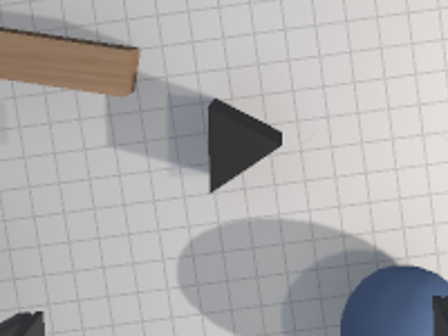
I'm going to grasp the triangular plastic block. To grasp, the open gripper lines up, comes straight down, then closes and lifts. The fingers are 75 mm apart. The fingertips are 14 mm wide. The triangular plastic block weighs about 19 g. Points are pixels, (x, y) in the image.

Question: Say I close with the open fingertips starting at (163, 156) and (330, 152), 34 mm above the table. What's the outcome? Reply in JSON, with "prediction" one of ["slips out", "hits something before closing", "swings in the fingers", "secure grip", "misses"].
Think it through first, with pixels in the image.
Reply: Way in: clear.
Between the pads: nothing. They close 2 mm short of it.
Answer: {"prediction": "misses"}
